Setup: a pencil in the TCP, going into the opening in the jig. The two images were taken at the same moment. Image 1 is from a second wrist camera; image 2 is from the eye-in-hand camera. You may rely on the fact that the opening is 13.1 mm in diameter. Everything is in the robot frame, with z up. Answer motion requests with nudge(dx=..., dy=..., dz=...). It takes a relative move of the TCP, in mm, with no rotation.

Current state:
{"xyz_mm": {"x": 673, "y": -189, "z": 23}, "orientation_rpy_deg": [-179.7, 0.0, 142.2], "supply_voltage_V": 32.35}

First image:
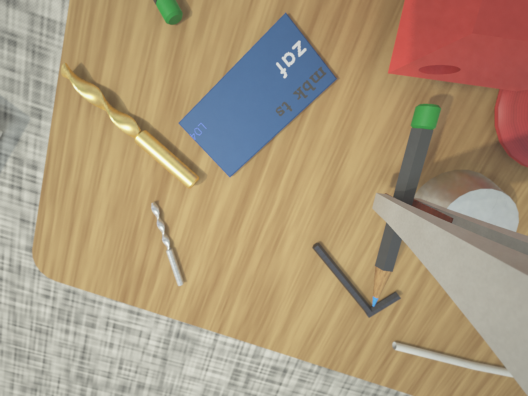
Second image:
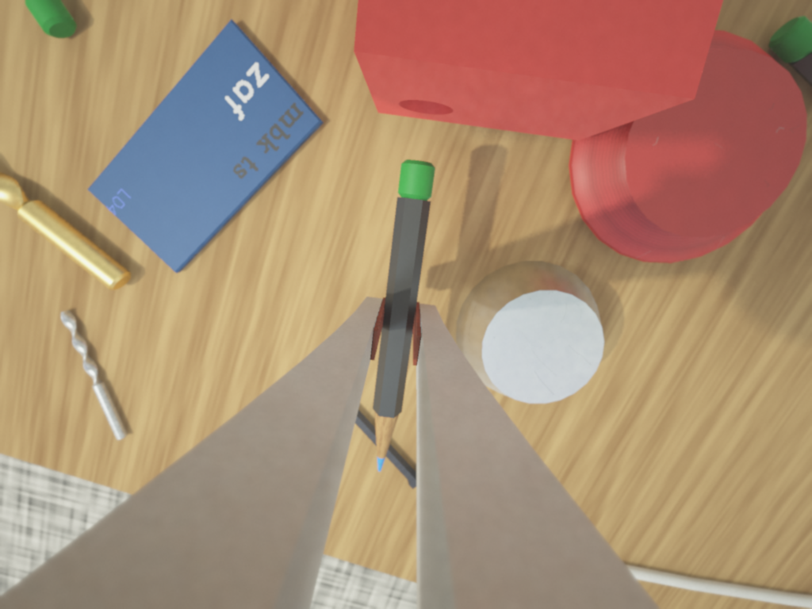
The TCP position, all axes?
{"x": 673, "y": -189, "z": 23}
